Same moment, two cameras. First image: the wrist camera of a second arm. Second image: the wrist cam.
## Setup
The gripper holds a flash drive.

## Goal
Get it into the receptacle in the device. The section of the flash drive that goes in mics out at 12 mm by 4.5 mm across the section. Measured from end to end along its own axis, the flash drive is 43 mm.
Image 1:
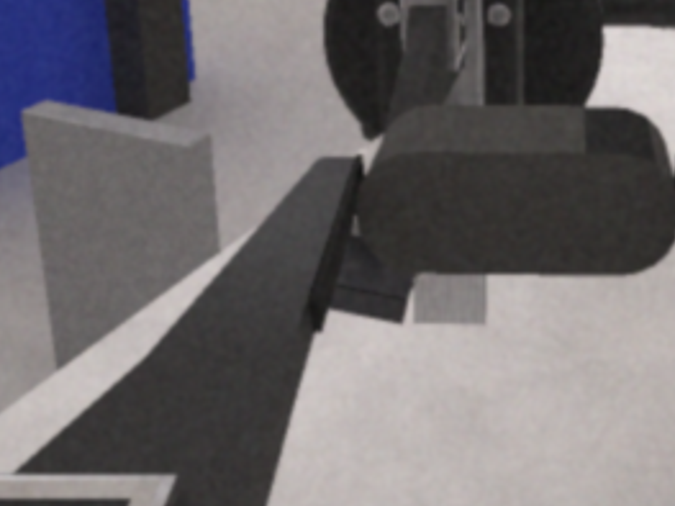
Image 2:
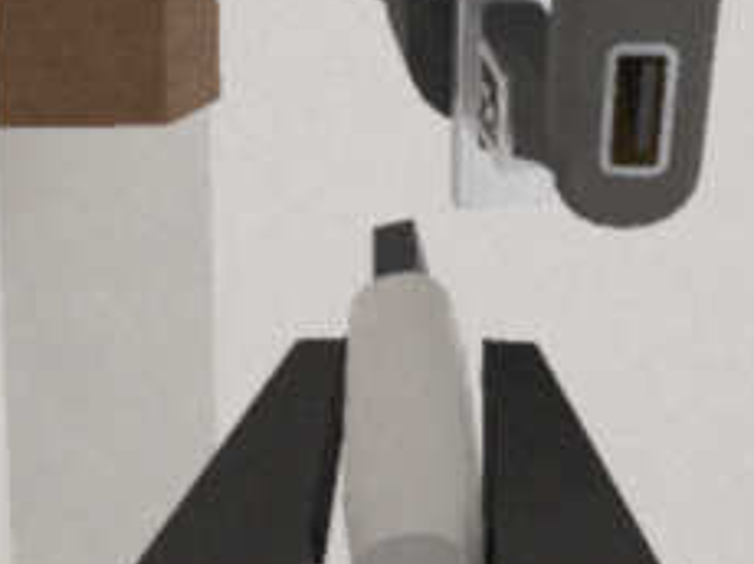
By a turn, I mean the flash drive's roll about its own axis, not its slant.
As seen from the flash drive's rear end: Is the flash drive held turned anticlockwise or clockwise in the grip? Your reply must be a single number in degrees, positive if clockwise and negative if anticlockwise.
-13
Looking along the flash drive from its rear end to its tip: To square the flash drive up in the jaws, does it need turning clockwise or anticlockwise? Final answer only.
clockwise
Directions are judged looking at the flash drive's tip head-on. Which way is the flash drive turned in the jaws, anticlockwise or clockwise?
clockwise
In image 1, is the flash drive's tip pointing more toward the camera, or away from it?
toward
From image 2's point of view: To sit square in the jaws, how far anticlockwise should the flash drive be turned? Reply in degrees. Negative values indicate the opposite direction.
-13
